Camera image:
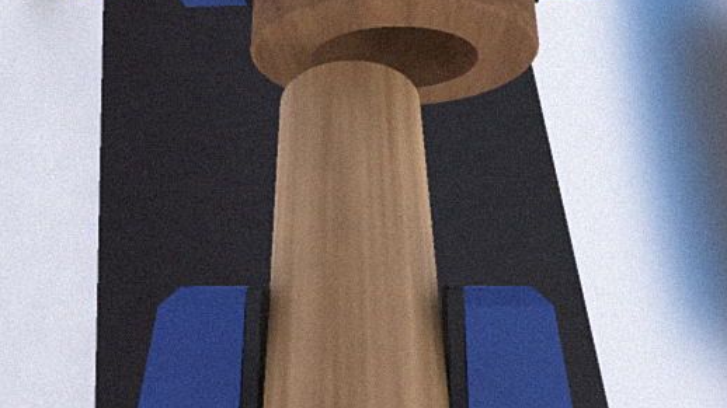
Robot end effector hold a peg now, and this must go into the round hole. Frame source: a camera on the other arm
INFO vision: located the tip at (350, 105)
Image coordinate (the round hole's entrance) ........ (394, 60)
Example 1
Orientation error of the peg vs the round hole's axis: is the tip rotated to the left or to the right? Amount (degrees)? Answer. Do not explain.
2° left
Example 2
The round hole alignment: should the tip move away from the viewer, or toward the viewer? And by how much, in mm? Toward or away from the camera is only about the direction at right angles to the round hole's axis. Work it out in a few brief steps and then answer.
Tip at (350, 105), round hole at (394, 60)
Gap along the axis ≈ 4.6 mm
Pushed straight in, it lands at (350, 64)
Its miss has a component of 3.4 px away from the viewer
Scale that way ≈ 3.49 px/mm
Offset = 3.4 / 3.49 = 1.0 mm
Final answer: 1.0 mm toward
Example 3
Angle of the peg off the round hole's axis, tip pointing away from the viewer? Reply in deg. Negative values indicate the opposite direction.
18
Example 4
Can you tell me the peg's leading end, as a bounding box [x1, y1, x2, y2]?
[280, 60, 418, 145]
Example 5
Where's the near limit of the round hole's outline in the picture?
(396, 26)
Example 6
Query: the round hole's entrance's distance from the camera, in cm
8.5 cm
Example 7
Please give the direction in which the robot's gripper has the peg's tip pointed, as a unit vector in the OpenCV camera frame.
[-0.03, -0.71, 0.70]
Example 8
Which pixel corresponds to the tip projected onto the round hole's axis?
(395, 102)
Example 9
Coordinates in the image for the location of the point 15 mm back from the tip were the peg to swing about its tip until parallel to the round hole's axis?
(350, 253)
